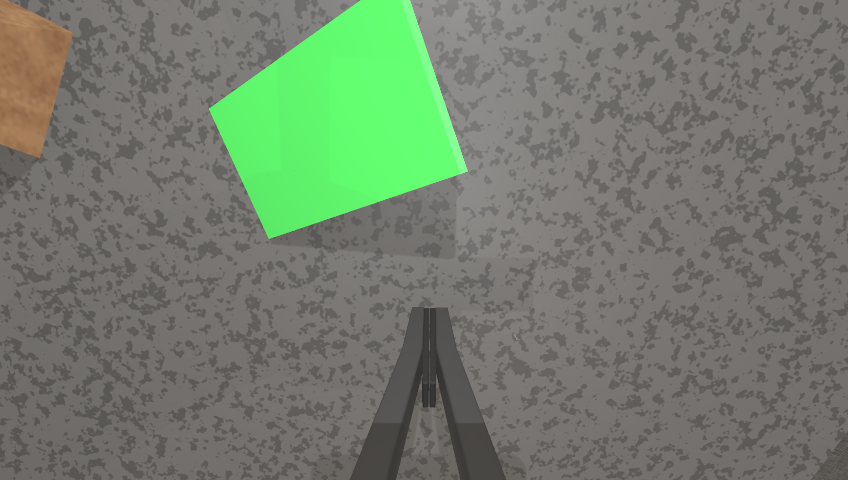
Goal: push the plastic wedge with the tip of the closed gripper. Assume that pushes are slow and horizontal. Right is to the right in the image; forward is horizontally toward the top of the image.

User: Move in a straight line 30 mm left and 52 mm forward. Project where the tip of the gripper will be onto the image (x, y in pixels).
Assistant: (333, 162)

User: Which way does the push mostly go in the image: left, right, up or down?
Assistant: up

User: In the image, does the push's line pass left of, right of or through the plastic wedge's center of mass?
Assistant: Left of it

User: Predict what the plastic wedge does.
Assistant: It slides, and turns clockwise by about 25° (seen from above).
